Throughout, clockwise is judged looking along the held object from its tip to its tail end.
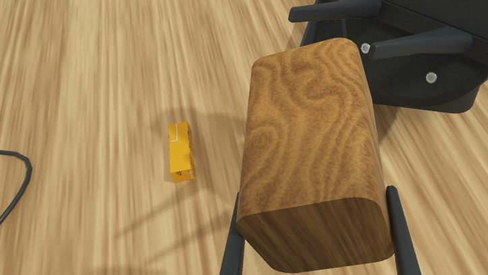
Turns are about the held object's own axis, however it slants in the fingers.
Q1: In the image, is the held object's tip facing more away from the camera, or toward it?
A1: Away

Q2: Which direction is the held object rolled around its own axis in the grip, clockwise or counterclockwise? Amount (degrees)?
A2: Clockwise, 15.2°
